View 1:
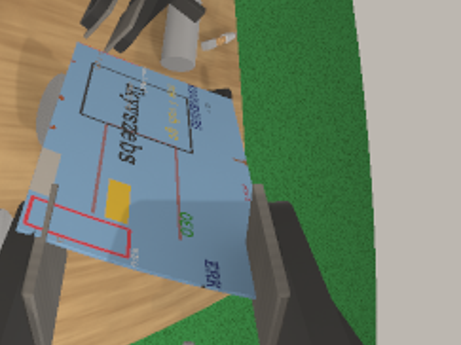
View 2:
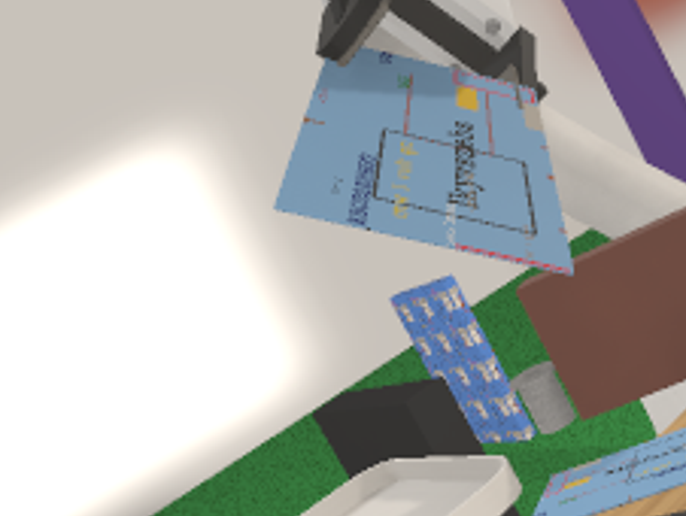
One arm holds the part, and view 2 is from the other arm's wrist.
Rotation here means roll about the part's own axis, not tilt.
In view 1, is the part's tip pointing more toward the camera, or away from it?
away
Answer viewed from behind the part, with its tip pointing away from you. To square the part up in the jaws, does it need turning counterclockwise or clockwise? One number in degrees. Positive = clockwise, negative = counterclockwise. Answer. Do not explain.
-23
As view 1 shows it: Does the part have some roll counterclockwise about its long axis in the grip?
no
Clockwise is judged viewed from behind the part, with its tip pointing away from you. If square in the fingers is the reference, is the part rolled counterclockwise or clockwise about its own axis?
clockwise
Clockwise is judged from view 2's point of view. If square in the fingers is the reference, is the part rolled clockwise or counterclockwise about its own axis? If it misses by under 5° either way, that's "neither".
counterclockwise
